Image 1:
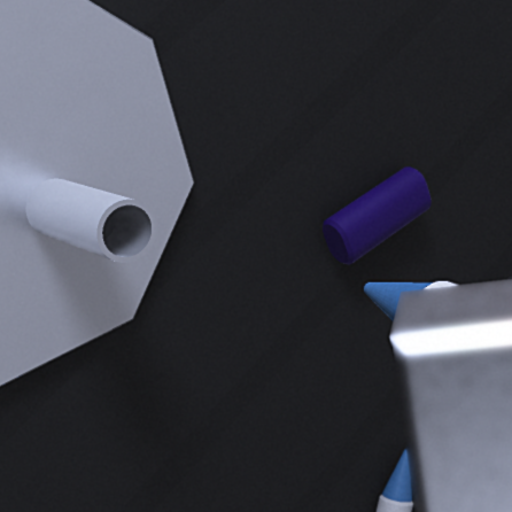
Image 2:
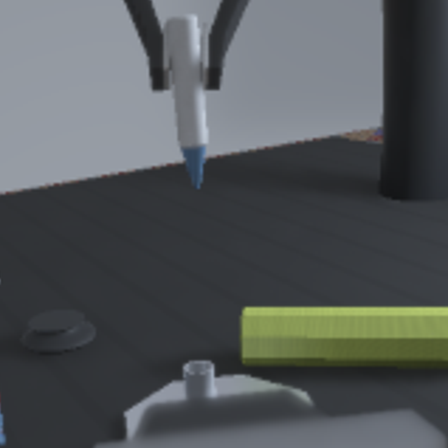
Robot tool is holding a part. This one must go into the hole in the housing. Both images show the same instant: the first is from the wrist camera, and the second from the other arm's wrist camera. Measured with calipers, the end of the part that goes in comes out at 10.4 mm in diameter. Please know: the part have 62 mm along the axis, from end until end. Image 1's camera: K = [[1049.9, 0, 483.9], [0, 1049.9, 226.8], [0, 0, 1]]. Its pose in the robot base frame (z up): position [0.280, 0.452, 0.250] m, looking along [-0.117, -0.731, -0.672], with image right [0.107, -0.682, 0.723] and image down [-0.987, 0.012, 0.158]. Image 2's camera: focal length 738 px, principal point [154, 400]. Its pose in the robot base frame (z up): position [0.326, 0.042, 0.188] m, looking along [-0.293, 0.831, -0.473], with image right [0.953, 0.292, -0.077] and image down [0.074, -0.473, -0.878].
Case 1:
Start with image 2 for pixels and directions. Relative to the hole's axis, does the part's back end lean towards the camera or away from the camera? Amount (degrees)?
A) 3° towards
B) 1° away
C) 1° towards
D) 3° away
D

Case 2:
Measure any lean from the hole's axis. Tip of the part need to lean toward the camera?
No

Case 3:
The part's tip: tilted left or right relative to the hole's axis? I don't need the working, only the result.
right

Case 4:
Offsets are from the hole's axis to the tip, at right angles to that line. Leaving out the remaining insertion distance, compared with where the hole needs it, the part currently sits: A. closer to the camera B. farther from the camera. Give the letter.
A
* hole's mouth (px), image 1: [127, 231]
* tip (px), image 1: [368, 288]
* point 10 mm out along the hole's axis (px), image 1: [150, 238]
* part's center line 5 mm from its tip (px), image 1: [387, 296]
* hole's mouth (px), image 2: [198, 367]
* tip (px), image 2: [197, 188]
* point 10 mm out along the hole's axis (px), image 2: [197, 347]
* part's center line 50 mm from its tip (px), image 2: [184, 53]
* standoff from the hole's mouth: 81.0 mm
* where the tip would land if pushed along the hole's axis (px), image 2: [206, 367]
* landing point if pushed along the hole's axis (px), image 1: [128, 215]

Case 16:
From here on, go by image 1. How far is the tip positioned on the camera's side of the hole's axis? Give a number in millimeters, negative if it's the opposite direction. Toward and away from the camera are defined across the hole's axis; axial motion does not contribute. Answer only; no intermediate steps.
1.1

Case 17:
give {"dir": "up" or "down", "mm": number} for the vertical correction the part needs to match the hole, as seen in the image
{"dir": "down", "mm": 3.3}

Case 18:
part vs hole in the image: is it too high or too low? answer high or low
high
